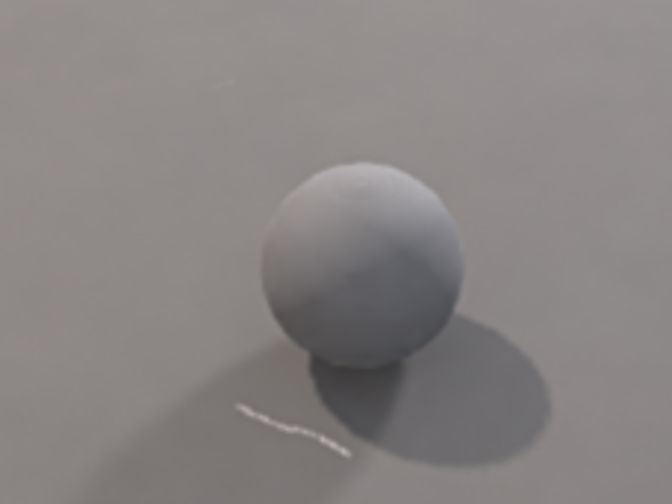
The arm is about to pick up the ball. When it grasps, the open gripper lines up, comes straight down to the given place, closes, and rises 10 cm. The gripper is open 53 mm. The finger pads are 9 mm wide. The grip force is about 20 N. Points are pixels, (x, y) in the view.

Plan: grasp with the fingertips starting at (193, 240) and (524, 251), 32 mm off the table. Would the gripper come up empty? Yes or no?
Yes
